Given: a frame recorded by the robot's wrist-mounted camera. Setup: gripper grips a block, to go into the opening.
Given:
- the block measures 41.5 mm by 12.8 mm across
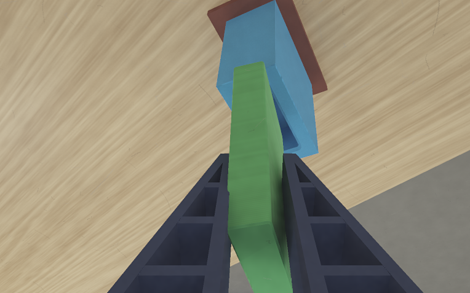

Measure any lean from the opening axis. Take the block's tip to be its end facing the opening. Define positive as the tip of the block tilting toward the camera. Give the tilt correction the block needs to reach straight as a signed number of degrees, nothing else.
4
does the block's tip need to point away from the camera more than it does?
no
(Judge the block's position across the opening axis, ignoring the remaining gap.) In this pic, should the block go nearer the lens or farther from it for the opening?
Farther
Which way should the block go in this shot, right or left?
It should go right.
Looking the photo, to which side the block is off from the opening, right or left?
Left
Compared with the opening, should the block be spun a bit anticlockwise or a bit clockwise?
anticlockwise
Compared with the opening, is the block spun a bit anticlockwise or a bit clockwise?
clockwise
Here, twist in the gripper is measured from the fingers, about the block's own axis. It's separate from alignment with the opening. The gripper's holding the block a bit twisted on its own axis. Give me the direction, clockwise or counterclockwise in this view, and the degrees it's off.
Counterclockwise, 14°
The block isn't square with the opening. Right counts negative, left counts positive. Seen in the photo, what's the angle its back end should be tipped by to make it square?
2°
